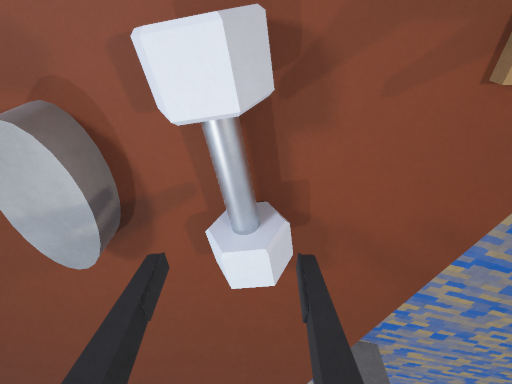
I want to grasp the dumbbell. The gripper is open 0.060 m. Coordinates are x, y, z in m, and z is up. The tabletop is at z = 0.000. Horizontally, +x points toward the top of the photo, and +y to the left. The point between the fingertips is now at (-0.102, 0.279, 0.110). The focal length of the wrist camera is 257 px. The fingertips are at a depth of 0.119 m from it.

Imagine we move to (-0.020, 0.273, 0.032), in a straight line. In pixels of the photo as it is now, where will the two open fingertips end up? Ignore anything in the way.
(191, 39) and (306, 36)

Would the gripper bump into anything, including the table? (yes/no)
yes
